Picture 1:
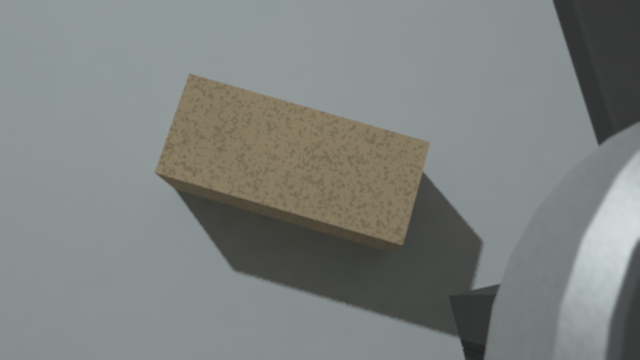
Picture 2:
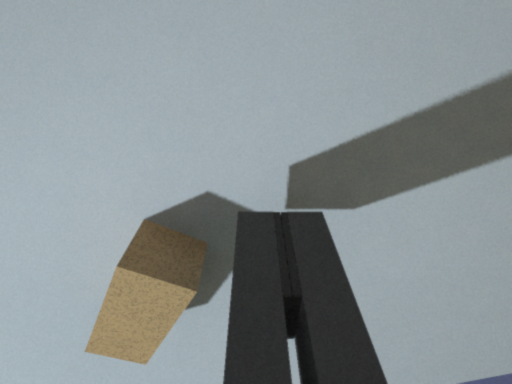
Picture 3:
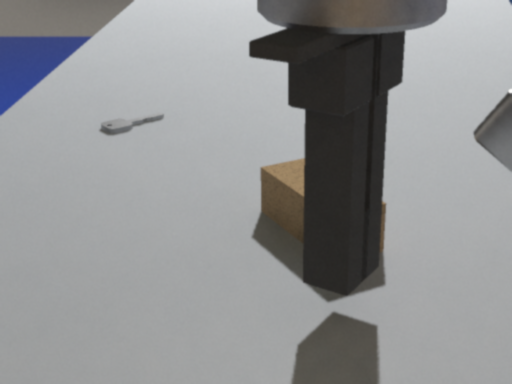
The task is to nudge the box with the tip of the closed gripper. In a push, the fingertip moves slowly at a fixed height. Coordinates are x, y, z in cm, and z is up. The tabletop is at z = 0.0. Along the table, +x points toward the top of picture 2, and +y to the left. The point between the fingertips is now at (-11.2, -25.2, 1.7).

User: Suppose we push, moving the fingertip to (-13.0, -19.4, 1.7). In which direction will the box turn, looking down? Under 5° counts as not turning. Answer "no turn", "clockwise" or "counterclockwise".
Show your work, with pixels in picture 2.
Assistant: The push goes from (278, 233) to (143, 264).
In picture 2, it goes mostly left.
The center of mass is at (145, 298). Projected to the push's height, it's at (142, 304).
The push's line passes above the center of mass.
Pushing left, above the center of mass, turns it counterclockwise.
Answer: counterclockwise
